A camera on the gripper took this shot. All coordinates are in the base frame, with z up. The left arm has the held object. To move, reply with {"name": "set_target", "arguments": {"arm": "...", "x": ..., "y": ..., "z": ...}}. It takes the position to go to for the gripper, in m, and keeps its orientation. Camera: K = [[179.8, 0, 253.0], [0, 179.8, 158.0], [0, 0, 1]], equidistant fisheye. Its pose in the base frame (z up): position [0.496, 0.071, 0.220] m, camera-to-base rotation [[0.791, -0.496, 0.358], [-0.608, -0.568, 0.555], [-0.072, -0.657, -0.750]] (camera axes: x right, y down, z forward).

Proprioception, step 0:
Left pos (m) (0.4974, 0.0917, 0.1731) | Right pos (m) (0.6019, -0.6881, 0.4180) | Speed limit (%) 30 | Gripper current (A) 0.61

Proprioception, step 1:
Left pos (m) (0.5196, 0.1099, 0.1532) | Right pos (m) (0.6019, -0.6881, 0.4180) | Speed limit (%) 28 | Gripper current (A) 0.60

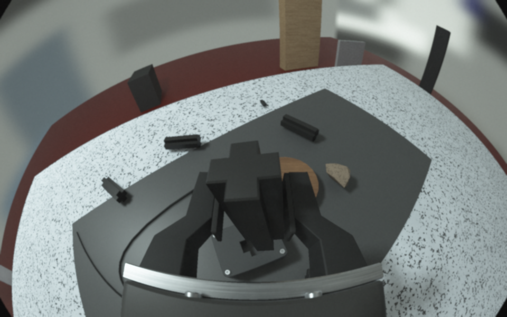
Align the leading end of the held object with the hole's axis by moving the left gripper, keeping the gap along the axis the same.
{"name": "set_target", "arguments": {"arm": "left", "x": 0.5176, "y": 0.1295, "z": 0.1532}}
